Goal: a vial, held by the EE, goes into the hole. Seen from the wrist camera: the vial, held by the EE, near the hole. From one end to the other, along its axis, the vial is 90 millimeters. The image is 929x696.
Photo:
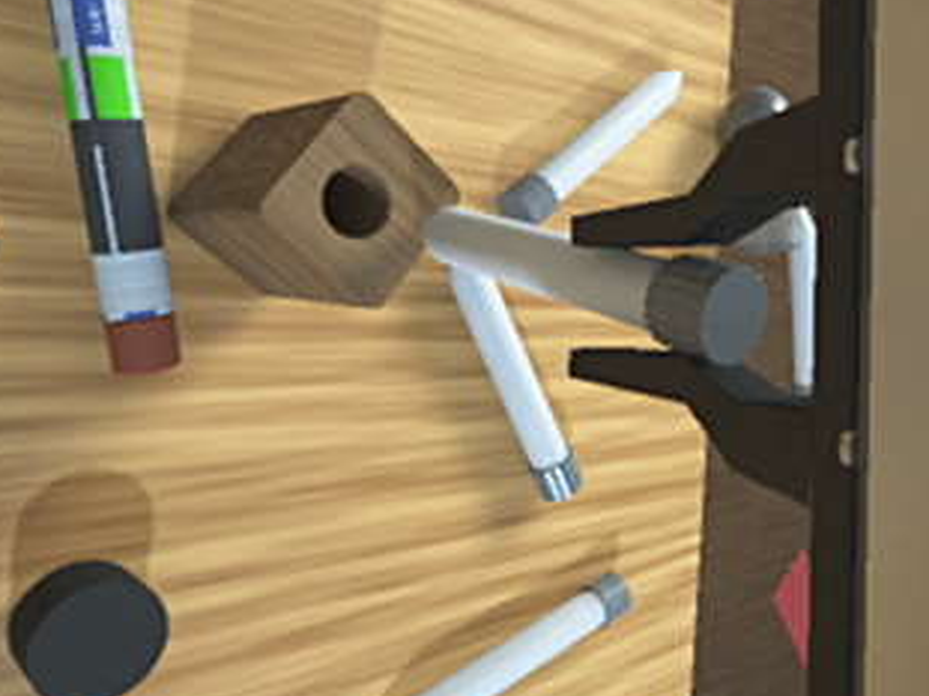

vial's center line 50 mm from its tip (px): [566, 268]
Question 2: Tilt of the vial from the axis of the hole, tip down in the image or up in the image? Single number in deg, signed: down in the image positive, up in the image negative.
-8
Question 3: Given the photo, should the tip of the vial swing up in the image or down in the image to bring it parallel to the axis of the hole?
down
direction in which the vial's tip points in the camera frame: [-0.68, -0.20, 0.70]
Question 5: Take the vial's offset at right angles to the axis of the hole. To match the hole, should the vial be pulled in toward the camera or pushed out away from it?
Pulled in
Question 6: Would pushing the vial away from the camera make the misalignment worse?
Yes
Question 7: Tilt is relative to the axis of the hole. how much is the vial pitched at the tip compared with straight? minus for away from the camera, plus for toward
-3°
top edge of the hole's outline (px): [355, 165]
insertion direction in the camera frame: [-0.73, -0.06, 0.68]
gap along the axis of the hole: 0.4 mm
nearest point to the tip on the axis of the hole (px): [358, 202]
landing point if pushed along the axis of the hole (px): [424, 228]
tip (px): [425, 228]
